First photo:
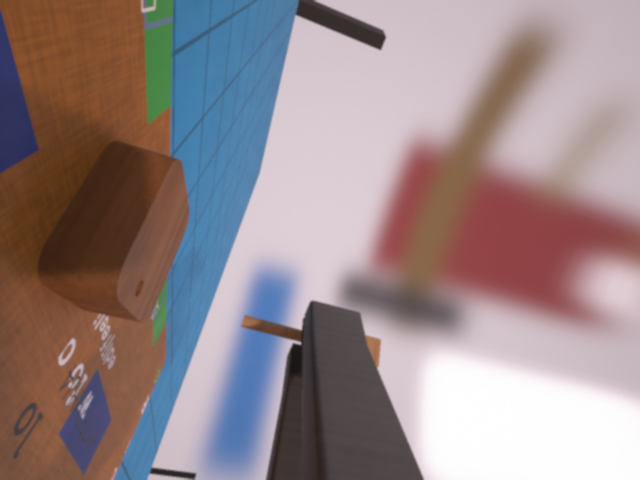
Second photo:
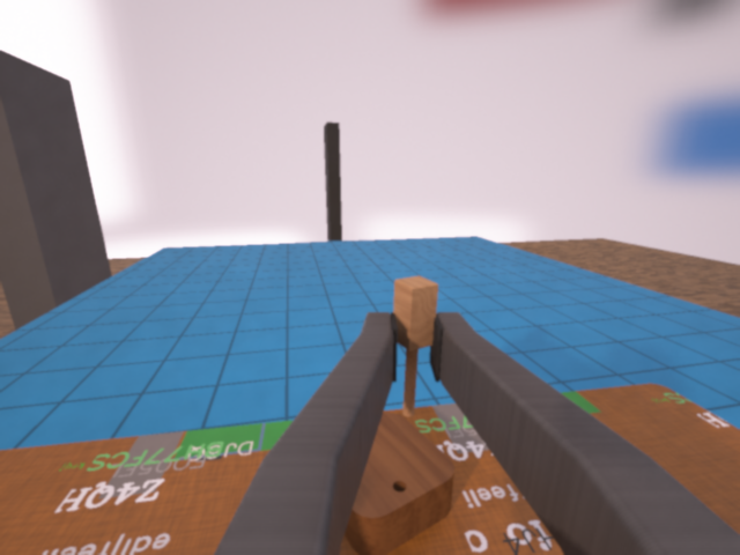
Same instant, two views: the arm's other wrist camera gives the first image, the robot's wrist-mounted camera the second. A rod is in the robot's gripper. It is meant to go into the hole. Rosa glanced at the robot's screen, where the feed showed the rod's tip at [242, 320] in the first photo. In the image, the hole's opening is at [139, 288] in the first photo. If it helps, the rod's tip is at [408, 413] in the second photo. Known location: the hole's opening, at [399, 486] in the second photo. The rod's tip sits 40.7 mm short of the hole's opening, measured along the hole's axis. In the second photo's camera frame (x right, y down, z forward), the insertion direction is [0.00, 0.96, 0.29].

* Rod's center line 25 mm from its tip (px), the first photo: [301, 336]
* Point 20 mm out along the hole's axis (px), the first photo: [193, 300]
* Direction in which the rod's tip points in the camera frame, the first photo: [-0.94, -0.29, -0.17]
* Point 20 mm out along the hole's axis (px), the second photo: [400, 450]
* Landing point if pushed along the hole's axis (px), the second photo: [405, 490]
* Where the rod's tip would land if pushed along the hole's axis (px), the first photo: [136, 297]
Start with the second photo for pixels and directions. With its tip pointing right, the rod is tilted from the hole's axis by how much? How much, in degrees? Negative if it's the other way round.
-1.3
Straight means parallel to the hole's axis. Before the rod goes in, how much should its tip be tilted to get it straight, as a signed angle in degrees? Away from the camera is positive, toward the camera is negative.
-1.6°
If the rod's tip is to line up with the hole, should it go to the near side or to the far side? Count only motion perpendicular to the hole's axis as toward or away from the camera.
Far side
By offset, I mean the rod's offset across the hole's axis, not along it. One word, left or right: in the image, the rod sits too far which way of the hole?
right
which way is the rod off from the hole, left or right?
right
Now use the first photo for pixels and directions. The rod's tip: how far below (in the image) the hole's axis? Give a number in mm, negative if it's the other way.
+3.4
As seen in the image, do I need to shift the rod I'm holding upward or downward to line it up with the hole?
upward
